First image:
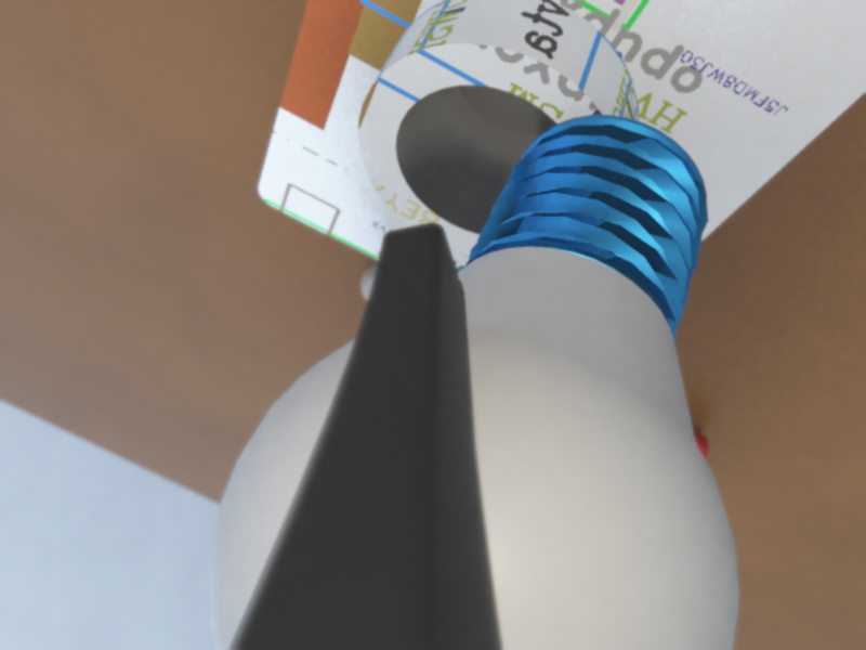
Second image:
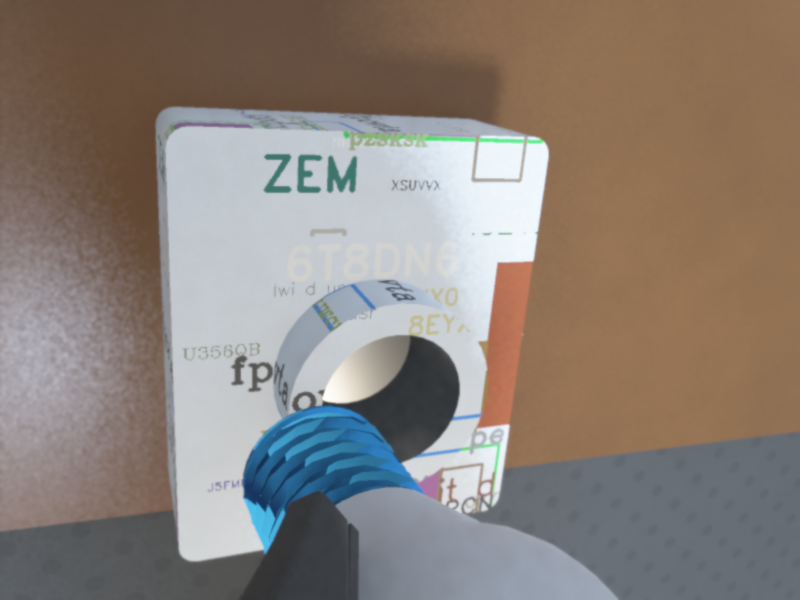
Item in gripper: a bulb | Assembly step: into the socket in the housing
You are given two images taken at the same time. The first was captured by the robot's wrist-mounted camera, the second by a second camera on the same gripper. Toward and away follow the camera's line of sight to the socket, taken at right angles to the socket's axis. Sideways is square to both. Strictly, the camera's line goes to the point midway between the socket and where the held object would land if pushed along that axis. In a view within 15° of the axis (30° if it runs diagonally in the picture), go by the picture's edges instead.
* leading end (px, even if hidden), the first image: (609,194)
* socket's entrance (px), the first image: (485,168)
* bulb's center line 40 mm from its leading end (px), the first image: (518,434)
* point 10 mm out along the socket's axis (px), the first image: (465,215)
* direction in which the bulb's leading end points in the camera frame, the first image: [0.37, -0.71, 0.60]
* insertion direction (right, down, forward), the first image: [0.31, -0.75, 0.58]
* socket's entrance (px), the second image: (392,402)
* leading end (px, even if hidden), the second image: (312,466)
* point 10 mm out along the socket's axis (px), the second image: (413,430)
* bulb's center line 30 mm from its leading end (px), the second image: (379,583)
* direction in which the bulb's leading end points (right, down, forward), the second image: [-0.42, -0.35, 0.84]
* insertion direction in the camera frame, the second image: [-0.35, -0.34, 0.87]
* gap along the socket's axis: 3.2 mm
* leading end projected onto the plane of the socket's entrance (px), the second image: (308,456)
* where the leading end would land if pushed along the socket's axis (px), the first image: (613,179)
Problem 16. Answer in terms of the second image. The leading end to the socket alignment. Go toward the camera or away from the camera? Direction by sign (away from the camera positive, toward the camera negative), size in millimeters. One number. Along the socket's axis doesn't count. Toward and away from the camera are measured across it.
-0.4
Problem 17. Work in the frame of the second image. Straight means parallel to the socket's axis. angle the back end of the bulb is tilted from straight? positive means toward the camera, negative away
-3°
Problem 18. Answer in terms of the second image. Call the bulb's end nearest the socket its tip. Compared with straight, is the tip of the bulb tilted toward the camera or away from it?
The tip is tilted 3° toward the camera.
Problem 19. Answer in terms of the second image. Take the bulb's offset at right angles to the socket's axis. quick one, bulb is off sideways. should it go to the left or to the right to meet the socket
to the right
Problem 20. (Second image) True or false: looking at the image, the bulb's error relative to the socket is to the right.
False
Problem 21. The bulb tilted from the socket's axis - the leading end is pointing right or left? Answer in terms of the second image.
left
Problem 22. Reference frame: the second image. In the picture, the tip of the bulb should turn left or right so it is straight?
right
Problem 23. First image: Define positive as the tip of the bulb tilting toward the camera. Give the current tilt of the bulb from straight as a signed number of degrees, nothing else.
-2
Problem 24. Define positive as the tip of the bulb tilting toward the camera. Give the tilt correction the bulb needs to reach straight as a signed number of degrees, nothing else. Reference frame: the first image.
2
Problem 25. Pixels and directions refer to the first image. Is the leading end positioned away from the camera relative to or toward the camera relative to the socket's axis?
toward
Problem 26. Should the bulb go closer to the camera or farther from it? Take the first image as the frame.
Farther
